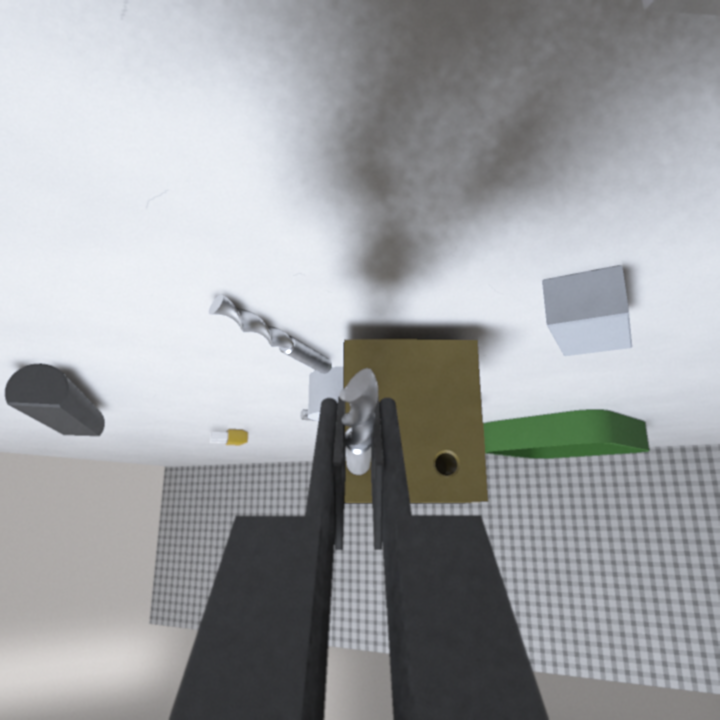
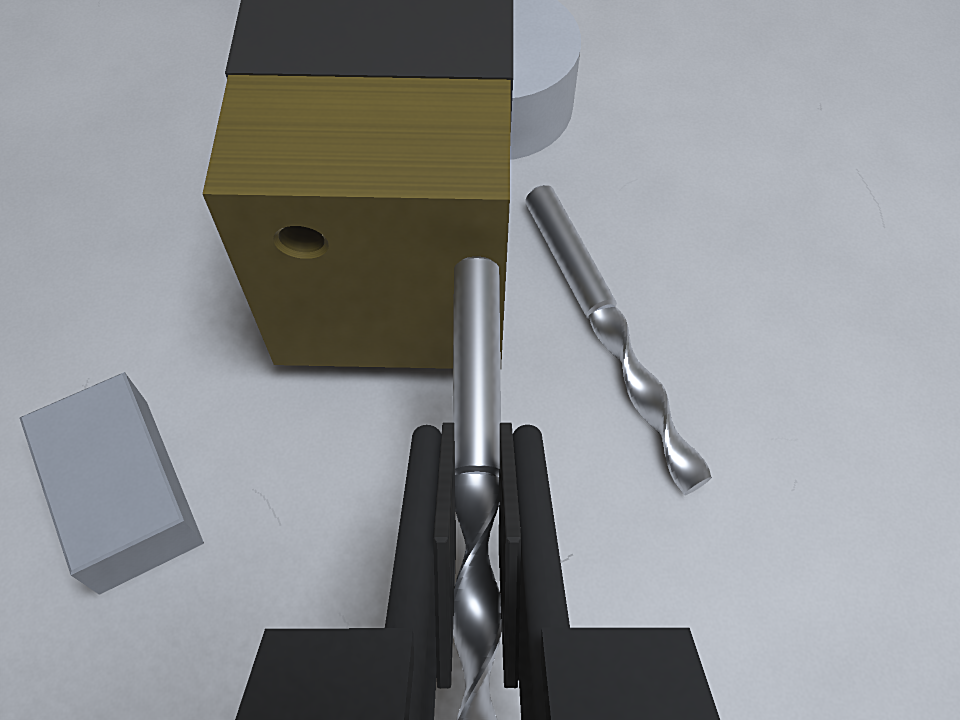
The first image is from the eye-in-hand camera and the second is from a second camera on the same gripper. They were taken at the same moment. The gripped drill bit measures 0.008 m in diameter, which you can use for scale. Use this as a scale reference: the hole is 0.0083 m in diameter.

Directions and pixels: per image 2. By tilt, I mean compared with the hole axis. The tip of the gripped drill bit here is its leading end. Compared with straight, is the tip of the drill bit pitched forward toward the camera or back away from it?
The tip is pitched forward toward the camera.

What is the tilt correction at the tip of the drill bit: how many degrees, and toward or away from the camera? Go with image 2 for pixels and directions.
5° away from the camera

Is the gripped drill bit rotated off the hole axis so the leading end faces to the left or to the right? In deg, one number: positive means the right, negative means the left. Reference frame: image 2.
-2

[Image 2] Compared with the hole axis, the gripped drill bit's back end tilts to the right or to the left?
Right

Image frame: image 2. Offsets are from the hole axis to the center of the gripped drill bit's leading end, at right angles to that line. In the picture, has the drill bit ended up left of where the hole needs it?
No

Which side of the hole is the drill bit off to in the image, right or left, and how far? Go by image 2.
Right, 32 mm

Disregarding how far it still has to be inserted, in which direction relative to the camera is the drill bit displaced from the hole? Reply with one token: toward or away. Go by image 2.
toward

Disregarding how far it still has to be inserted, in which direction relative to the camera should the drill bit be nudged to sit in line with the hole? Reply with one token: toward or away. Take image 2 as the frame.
away
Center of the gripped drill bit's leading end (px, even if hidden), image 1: (358, 463)
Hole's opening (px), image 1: (446, 464)
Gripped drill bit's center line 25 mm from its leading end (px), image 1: (358, 448)
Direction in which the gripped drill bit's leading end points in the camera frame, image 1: [0.00, 0.36, 0.93]
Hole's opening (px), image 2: (301, 242)
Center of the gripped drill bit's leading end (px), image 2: (476, 265)
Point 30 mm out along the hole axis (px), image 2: (279, 390)
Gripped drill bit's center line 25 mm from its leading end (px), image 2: (476, 396)
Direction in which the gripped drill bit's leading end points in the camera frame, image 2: [0.00, -0.92, 0.39]
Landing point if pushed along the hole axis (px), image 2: (477, 245)
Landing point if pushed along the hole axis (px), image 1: (358, 464)

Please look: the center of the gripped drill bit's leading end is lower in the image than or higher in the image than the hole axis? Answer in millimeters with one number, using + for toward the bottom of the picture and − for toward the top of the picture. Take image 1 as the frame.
0
